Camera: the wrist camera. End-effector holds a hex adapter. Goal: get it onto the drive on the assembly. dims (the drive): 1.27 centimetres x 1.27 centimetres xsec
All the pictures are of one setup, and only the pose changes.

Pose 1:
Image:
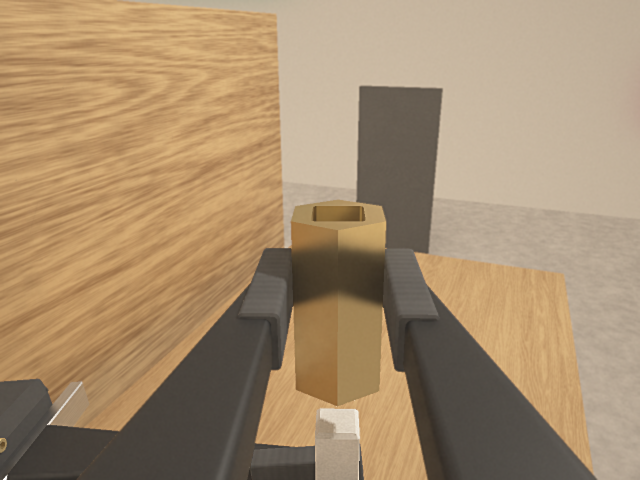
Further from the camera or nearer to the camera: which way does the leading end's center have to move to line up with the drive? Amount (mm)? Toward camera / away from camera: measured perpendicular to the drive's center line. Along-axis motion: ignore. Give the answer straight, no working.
0.0 mm

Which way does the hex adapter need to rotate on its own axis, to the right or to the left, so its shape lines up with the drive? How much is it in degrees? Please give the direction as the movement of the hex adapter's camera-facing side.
0°

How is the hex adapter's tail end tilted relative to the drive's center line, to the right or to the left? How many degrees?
0°

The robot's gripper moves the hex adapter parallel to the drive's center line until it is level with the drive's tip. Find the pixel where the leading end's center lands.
(337, 420)

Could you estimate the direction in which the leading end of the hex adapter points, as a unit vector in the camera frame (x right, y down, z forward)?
[0.01, 0.94, 0.34]

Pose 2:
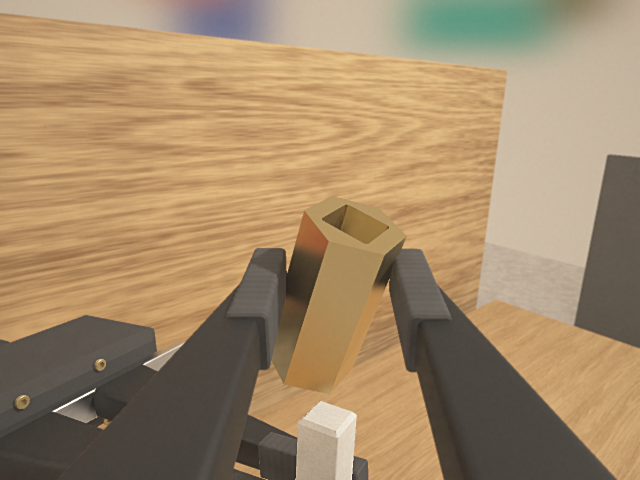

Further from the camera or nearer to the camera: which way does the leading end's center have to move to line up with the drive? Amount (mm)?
nearer, 9.4 mm

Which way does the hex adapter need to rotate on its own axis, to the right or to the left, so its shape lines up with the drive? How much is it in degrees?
right, 2°

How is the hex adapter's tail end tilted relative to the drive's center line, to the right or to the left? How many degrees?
right, 12°

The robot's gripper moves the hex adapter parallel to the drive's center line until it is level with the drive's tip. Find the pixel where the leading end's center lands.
(307, 395)

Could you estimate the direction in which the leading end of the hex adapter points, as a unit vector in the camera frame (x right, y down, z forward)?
[-0.25, 0.82, 0.52]

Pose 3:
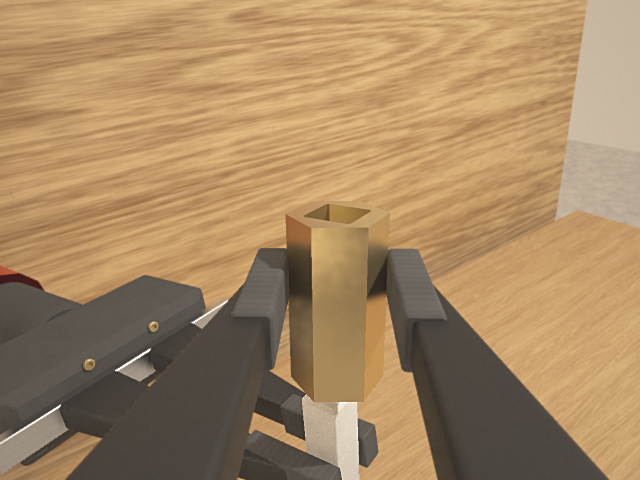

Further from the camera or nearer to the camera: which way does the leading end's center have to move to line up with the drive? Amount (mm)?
further, 8.5 mm

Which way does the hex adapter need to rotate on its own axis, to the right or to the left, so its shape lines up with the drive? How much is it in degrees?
left, 7°

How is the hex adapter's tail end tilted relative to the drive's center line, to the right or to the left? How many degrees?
right, 3°

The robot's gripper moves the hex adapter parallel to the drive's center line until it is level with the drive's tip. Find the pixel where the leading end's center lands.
(339, 412)

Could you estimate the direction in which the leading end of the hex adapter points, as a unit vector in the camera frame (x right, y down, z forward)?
[0.01, 0.94, 0.34]

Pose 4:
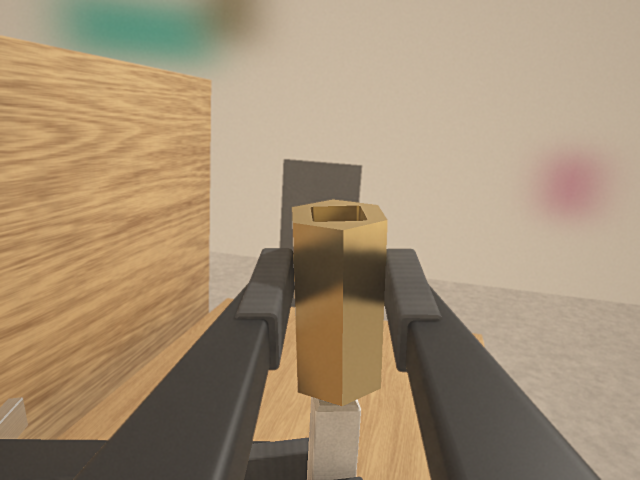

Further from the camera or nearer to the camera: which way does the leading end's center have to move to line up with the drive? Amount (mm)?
nearer, 0.1 mm

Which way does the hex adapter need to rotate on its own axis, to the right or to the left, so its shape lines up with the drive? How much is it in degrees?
right, 3°

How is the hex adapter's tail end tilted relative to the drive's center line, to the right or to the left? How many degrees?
left, 3°

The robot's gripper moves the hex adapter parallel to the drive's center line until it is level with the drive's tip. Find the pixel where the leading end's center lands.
(335, 395)

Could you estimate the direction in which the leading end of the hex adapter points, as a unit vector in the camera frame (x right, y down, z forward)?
[0.01, 0.94, 0.34]

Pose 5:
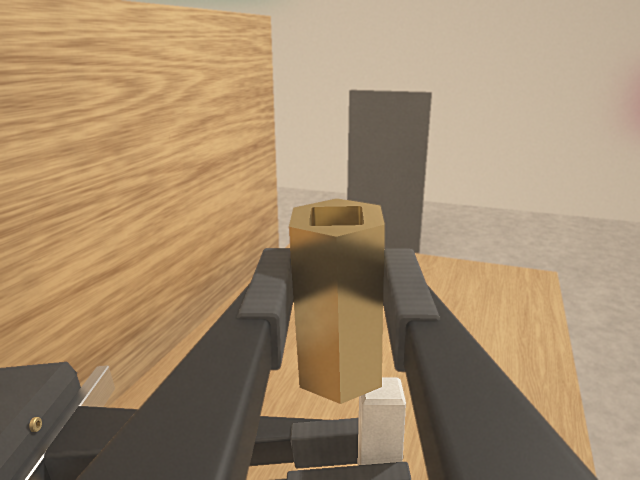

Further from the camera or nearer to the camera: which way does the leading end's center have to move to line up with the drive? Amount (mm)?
further, 4.3 mm

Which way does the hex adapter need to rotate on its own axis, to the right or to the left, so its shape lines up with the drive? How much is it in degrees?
right, 1°

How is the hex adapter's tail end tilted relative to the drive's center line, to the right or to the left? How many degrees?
left, 1°

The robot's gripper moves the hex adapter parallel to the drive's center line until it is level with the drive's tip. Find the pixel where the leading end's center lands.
(340, 394)

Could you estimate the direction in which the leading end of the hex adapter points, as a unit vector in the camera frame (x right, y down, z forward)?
[0.04, 0.91, 0.40]

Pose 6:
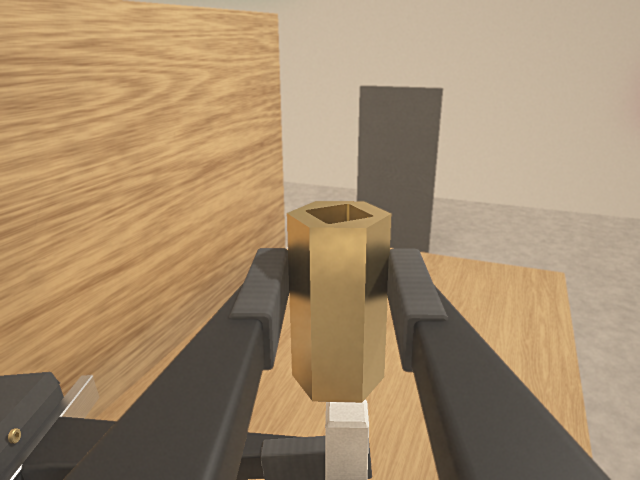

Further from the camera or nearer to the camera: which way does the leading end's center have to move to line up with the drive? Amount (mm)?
further, 4.1 mm

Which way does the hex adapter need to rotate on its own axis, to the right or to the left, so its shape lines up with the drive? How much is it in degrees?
left, 29°

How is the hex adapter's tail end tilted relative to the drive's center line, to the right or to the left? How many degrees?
0°

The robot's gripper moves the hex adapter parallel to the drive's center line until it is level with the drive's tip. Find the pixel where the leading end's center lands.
(337, 418)

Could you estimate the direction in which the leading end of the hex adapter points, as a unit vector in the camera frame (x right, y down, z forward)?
[0.01, 0.94, 0.34]
